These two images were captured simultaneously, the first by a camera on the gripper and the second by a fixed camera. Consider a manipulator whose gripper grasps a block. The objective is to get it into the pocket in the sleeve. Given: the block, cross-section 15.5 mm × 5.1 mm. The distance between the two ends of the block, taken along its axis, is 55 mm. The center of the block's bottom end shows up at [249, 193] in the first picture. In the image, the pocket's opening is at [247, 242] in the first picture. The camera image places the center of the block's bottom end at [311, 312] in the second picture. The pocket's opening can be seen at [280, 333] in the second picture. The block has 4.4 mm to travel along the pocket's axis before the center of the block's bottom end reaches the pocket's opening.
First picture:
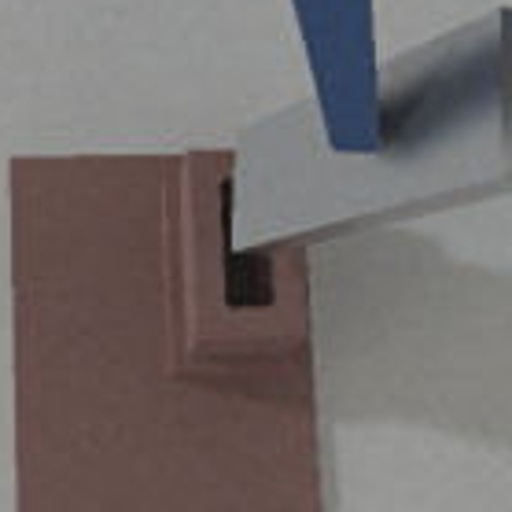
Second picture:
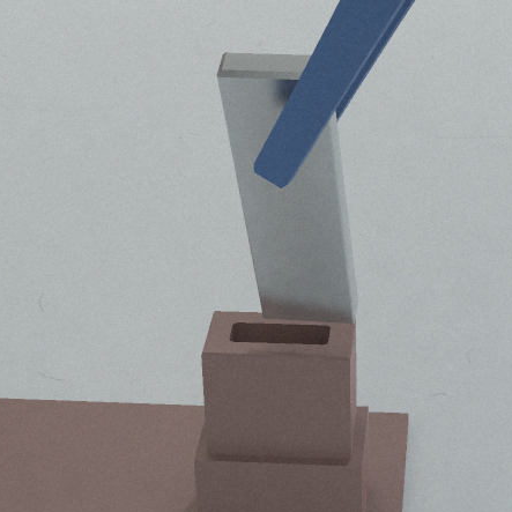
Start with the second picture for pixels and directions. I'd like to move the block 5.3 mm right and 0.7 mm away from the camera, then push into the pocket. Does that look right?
Not yet. That move goes the wrong way. Swing the block's top 5.1° right and 19.7° away from the camera, pivoting on its leading end. Twist it 4.8° counterclockwise, as seen from its top. Move the block 5.3 mm left and 0.7 mm away from the camera. Then push it straight in.
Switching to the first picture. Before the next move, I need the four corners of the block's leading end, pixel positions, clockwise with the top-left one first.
[236, 134], [267, 139], [263, 253], [232, 250]
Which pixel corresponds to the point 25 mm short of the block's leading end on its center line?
[352, 157]
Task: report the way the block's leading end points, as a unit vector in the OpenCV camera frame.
[-0.58, 0.12, 0.81]
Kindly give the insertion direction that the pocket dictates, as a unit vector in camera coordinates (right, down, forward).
[-0.26, 0.17, 0.95]
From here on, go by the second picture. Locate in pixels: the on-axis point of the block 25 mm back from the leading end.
[295, 209]
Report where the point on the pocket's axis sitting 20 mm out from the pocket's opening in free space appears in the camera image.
[276, 228]
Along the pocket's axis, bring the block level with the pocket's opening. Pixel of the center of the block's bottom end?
[311, 334]
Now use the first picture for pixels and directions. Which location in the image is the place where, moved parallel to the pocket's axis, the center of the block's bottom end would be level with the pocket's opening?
[246, 201]
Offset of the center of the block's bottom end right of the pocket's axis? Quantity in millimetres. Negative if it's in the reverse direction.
-0.3
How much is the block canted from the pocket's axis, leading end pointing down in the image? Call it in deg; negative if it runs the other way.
-1.3
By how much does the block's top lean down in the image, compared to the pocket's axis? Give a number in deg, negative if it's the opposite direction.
1.3
